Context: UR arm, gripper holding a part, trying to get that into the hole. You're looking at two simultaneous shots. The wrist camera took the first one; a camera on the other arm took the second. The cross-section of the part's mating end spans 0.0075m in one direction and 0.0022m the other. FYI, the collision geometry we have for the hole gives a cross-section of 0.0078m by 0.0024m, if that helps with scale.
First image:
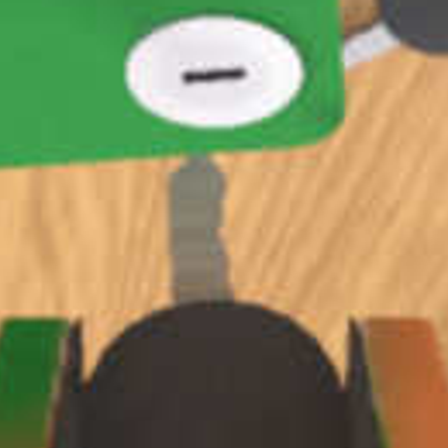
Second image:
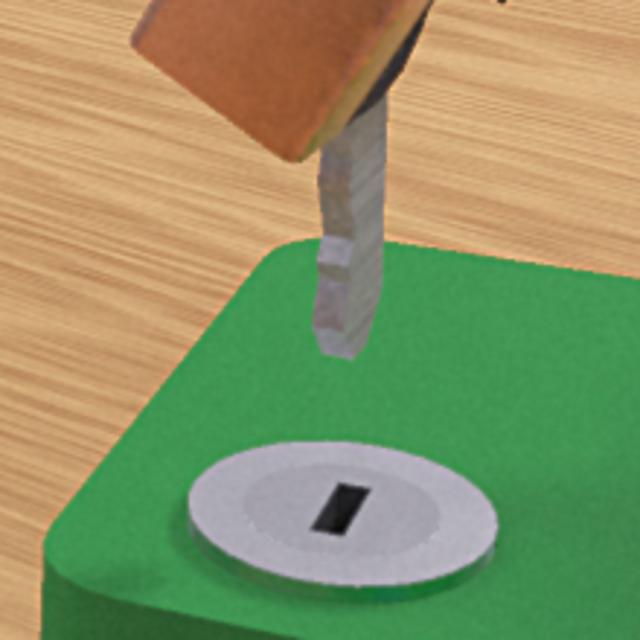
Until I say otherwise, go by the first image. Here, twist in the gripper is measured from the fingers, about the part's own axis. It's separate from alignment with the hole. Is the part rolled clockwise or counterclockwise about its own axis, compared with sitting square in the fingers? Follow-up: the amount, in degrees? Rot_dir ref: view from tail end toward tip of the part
0 degrees
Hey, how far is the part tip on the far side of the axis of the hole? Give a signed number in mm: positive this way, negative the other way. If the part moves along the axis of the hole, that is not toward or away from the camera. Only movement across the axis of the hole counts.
1
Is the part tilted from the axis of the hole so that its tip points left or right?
left
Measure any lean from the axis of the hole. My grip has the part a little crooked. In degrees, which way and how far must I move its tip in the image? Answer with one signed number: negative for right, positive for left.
-3°
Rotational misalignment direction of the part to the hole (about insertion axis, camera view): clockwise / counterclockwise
clockwise
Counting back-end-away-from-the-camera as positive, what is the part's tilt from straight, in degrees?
2 degrees
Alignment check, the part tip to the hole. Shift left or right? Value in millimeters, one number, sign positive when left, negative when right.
-2
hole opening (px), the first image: (213, 75)
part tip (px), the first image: (198, 160)
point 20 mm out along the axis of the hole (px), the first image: (214, 219)
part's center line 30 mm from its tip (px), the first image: (214, 417)
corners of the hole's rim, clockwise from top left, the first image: (180, 71), (245, 66), (247, 79), (183, 84)
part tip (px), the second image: (344, 349)
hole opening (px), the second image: (340, 509)
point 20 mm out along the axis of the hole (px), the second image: (364, 245)
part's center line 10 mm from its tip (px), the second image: (347, 216)
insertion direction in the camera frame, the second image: [0.03, 0.89, 0.45]
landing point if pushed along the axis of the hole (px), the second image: (331, 494)
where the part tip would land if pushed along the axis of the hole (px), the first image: (199, 82)
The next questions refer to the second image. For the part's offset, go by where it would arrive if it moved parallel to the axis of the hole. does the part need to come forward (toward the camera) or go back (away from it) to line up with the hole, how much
forward, 2 mm
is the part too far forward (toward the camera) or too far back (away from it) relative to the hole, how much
too far back, 2 mm
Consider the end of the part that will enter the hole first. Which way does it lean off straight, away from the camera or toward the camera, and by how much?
Away from the camera, 3°
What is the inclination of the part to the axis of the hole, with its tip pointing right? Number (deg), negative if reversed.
3
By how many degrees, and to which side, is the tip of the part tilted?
3° to the right
